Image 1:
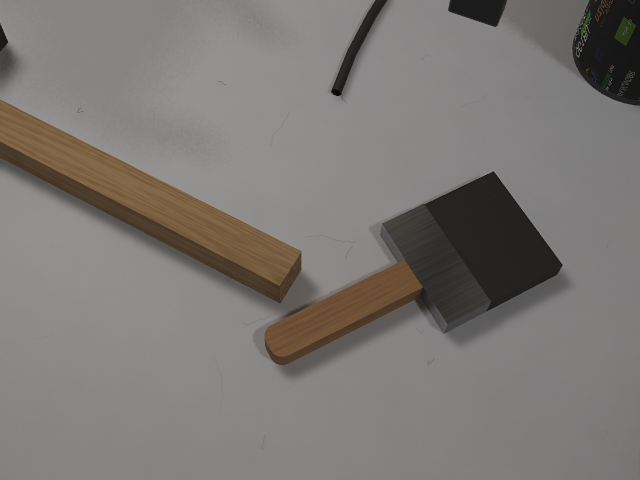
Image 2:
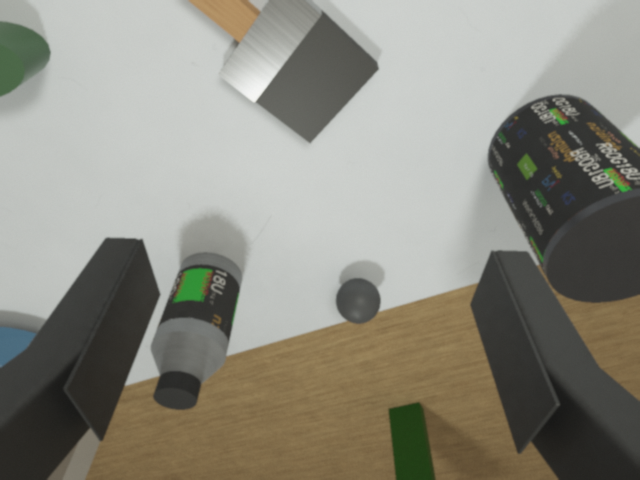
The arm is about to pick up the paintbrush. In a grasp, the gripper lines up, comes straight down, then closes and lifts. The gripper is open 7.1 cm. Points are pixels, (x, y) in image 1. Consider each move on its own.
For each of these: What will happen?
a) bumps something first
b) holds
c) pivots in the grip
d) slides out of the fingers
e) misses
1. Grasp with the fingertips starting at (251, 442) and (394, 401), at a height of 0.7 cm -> e
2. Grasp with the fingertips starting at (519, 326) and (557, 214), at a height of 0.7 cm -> d
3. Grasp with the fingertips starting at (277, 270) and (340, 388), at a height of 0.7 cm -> a
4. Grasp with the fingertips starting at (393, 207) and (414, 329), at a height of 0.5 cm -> b
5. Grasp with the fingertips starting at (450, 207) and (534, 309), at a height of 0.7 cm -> a
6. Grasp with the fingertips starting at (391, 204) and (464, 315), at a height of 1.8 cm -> e
